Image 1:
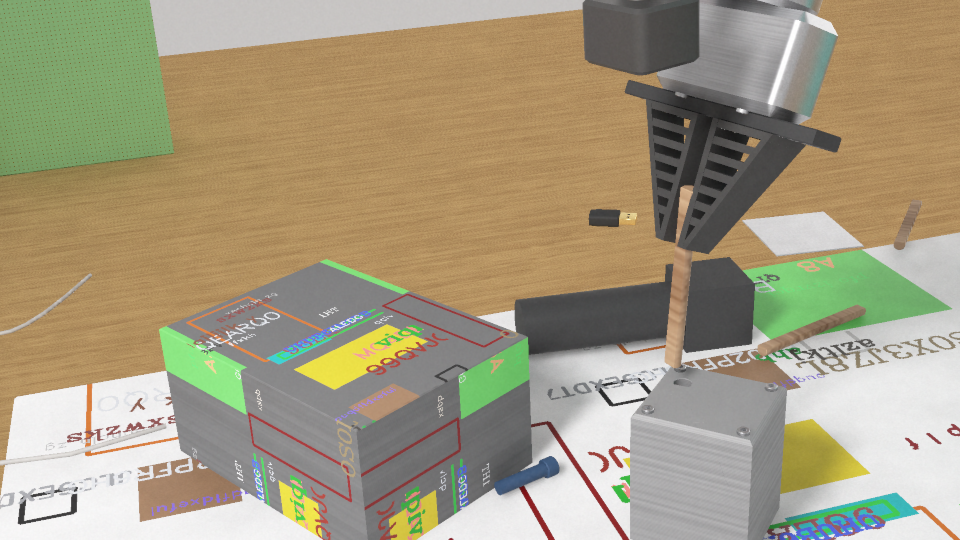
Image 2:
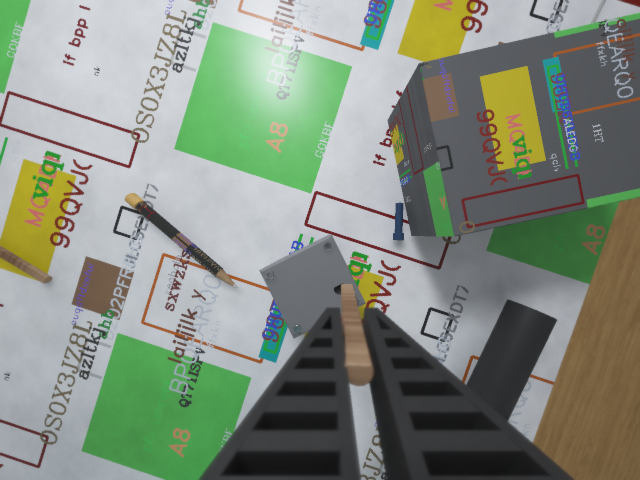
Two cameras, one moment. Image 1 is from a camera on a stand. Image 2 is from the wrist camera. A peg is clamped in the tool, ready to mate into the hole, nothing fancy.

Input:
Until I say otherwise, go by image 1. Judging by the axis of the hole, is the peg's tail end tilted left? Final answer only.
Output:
no
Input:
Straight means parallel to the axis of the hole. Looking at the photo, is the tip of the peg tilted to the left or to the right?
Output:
To the left.
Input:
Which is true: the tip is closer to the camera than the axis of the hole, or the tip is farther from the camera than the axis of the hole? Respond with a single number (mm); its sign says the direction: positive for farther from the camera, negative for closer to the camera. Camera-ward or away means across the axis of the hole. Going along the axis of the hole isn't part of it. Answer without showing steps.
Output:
1
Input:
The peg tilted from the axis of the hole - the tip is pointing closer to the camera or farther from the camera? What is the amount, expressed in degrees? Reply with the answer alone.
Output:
farther, 1 degree
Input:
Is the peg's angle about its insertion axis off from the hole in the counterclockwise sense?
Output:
No.
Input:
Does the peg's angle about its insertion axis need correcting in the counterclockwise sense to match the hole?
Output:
Yes.
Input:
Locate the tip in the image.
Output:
(672, 364)
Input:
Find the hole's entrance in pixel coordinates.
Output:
(682, 383)
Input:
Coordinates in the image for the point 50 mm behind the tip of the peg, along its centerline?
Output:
(682, 259)
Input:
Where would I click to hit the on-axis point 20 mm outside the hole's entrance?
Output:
(683, 342)
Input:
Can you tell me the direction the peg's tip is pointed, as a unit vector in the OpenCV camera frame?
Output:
[-0.01, 0.90, 0.43]
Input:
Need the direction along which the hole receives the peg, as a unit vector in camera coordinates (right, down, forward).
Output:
[0.05, 0.91, 0.40]
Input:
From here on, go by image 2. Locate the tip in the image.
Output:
(346, 287)
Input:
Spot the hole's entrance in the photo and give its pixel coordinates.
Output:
(339, 288)
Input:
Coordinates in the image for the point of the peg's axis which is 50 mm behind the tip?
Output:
(351, 320)
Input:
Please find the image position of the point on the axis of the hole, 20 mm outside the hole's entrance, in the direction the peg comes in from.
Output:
(342, 297)
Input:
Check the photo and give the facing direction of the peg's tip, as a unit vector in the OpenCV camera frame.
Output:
[0.08, -0.05, 1.00]
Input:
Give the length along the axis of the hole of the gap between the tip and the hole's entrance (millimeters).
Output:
9 mm
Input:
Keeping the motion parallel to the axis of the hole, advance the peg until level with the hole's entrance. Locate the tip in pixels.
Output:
(345, 284)
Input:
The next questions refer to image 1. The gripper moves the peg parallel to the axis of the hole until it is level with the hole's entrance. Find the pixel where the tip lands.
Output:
(672, 381)
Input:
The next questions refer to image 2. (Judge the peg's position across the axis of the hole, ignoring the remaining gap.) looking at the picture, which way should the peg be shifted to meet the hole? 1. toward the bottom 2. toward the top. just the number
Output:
1
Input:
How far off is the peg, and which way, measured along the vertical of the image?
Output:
3 mm toward the top
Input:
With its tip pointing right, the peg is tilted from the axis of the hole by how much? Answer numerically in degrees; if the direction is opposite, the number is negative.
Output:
4
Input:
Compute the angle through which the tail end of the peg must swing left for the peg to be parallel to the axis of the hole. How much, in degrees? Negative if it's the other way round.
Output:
-4
